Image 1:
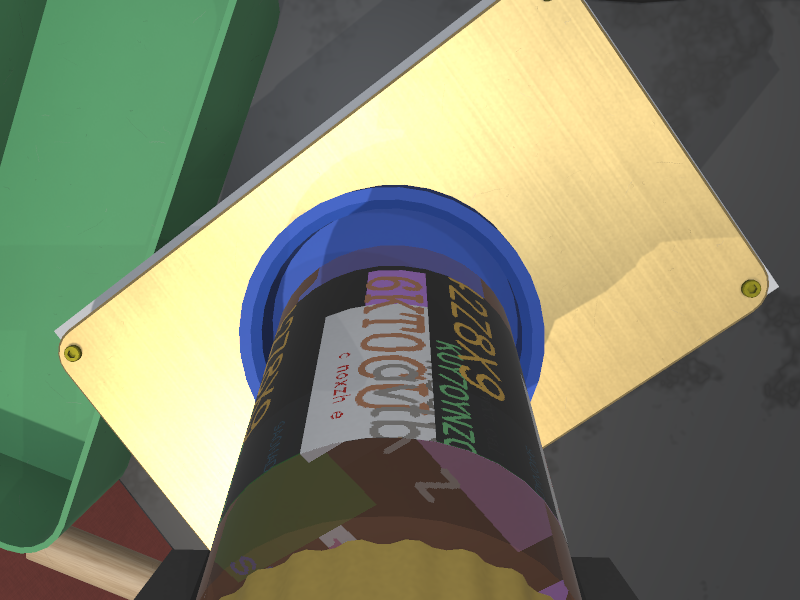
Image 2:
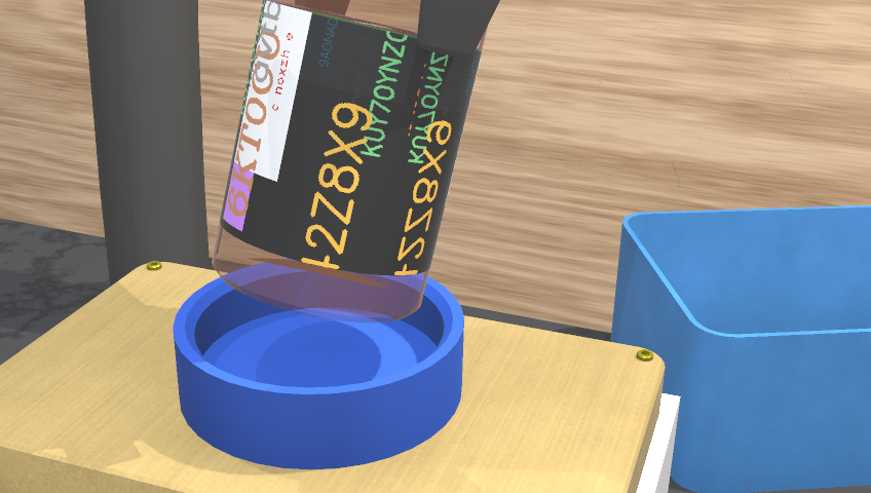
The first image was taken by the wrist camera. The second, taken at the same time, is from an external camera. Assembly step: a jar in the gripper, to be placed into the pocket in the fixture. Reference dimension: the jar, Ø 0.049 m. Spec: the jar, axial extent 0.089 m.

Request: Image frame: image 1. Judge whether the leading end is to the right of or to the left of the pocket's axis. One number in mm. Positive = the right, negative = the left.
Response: 1.4
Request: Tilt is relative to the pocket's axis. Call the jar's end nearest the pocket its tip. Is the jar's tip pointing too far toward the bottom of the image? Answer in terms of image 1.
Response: No
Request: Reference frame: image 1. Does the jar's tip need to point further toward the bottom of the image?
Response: Yes
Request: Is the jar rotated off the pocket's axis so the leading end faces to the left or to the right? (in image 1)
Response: Left
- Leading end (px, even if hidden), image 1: (394, 348)
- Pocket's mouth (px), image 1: (389, 341)
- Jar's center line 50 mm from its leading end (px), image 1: (390, 521)
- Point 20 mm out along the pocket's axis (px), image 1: (382, 365)
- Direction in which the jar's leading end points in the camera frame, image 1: [0.01, -0.45, 0.89]
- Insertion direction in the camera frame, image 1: [0.07, -0.17, 0.98]
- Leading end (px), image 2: (316, 288)
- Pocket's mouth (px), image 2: (320, 316)
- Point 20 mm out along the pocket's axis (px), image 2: (318, 238)
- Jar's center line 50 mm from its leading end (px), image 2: (362, 75)
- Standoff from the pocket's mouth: 6.8 mm
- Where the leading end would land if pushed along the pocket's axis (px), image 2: (317, 314)
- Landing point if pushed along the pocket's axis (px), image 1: (396, 341)
